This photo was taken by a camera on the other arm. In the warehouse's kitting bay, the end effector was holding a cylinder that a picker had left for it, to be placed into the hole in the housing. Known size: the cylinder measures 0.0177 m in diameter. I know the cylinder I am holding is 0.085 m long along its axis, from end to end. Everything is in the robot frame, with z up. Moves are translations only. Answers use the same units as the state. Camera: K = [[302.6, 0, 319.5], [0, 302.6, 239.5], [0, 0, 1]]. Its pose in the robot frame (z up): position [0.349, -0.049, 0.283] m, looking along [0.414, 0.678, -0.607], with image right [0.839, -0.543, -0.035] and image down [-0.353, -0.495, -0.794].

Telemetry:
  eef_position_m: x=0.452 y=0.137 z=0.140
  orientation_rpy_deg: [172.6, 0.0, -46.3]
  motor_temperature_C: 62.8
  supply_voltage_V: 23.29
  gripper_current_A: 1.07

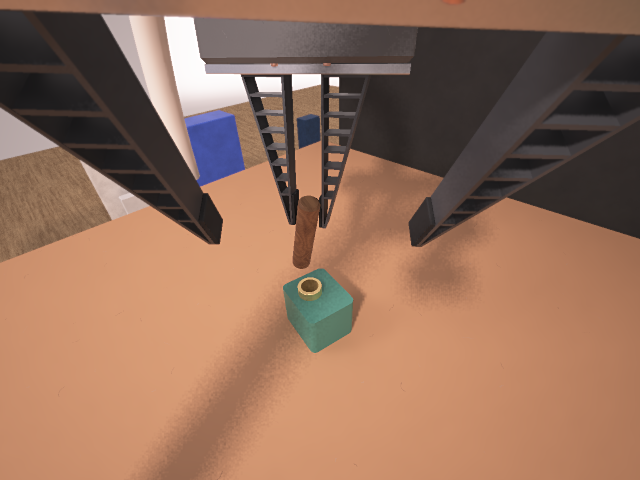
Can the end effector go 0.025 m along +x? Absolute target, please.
x=0.477 y=0.137 z=0.140
